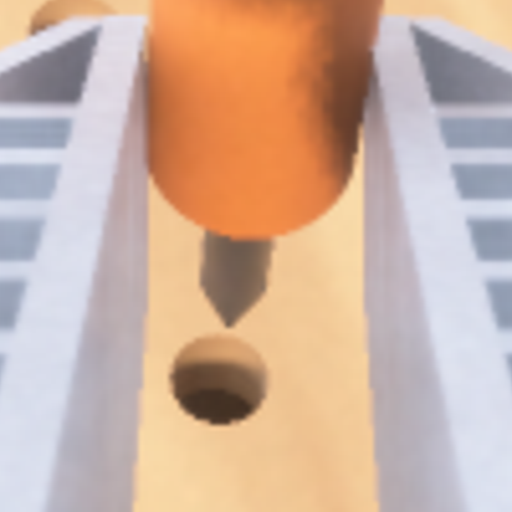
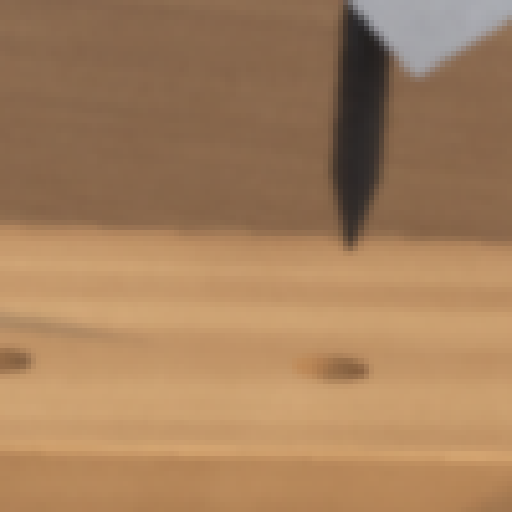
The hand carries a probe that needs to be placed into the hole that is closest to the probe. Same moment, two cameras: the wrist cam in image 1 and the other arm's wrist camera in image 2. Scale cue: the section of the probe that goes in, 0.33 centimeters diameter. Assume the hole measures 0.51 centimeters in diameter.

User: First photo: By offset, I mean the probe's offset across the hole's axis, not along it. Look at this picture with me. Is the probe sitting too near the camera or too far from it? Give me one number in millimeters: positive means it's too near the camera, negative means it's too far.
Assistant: +0.7 mm
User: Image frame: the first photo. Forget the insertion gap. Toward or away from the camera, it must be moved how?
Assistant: Away from the camera
